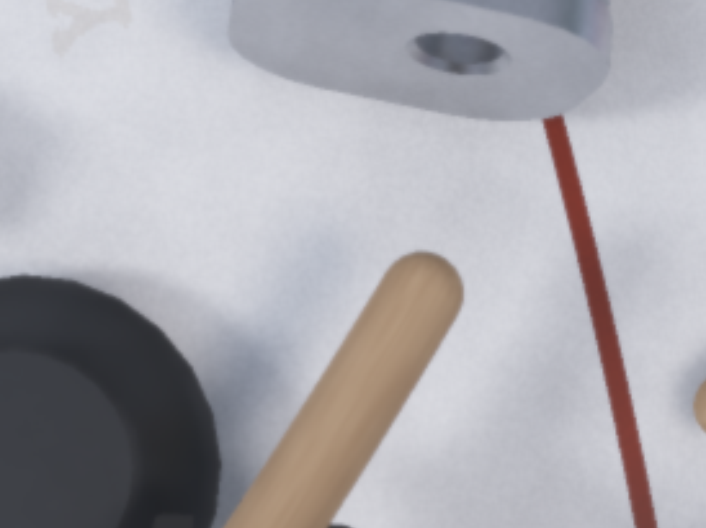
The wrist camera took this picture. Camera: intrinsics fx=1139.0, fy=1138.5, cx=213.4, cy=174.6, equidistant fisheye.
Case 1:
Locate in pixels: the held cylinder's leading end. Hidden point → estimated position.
(442, 258)
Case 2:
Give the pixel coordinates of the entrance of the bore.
(458, 54)
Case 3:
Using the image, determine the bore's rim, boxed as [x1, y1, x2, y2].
[414, 36, 502, 71]
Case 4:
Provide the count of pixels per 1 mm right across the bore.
8.0
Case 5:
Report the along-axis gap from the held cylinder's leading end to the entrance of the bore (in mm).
25.8
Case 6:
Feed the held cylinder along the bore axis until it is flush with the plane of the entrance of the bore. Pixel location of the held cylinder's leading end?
(470, 54)
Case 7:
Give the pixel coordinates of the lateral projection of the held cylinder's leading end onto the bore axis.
(429, 257)
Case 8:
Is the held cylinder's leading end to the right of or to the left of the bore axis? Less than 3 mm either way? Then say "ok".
ok
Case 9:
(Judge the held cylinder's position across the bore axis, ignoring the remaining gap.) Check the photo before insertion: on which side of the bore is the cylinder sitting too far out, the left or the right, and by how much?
The right, 1.6 mm
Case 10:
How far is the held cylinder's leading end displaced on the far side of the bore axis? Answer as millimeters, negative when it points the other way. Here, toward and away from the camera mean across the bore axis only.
-0.5
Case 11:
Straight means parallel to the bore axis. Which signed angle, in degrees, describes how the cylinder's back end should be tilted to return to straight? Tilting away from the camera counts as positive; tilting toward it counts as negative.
+4.3°
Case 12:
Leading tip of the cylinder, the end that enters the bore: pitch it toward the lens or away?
Toward the lens
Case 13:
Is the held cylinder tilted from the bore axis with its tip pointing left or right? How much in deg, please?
21.5 degrees right
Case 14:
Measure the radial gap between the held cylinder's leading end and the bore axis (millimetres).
1.6
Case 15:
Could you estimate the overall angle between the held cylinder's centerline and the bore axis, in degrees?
21.9
